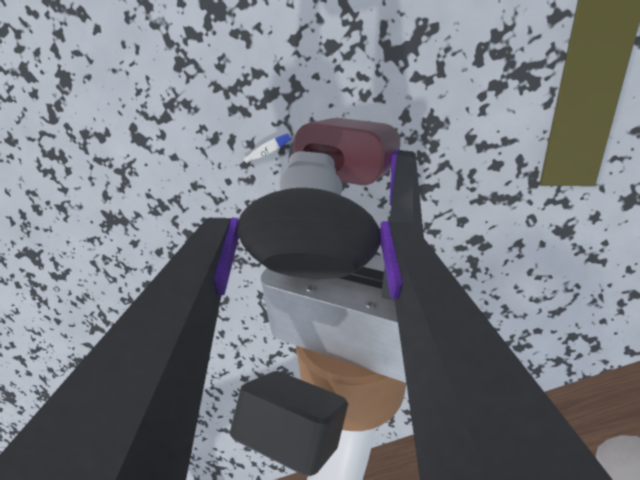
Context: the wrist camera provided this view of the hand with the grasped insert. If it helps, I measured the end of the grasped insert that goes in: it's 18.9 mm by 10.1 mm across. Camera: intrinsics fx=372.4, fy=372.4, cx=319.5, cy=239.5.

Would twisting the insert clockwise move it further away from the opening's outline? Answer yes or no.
Yes
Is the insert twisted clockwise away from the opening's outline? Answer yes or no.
Yes
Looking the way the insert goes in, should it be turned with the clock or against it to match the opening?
Against it
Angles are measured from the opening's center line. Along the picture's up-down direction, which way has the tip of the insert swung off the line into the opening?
Upward
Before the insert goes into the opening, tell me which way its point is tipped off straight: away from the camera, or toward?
Away
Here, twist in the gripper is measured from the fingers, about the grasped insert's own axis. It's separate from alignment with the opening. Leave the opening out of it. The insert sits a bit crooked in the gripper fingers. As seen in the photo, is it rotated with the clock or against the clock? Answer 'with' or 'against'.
with
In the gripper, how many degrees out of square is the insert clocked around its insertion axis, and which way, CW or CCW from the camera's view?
4° CW
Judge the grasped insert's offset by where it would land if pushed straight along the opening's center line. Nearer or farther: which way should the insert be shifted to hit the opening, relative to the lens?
Nearer
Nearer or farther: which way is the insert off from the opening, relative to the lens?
Farther
